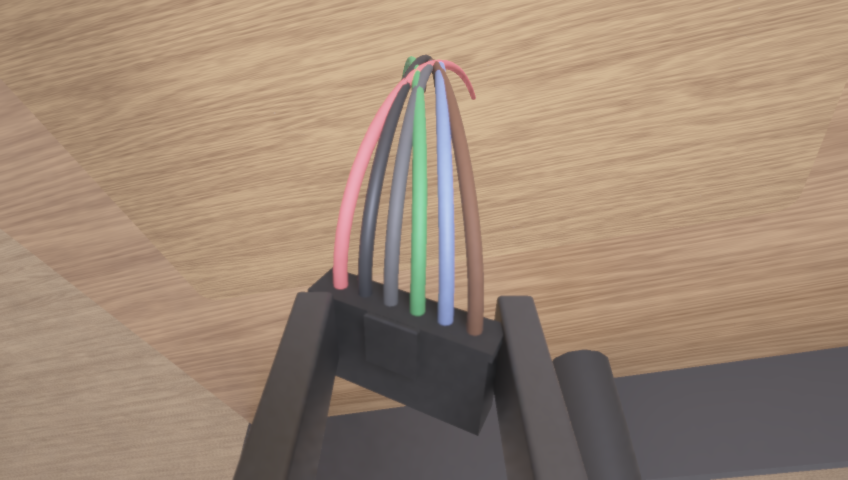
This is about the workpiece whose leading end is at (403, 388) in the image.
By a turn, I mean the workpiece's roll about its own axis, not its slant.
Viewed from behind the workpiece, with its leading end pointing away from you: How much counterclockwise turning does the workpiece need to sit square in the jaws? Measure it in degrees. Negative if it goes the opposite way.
26

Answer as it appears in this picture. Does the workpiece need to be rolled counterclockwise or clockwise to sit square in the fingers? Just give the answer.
counterclockwise

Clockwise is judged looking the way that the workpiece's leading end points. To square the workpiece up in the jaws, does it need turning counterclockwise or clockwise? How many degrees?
26° counterclockwise
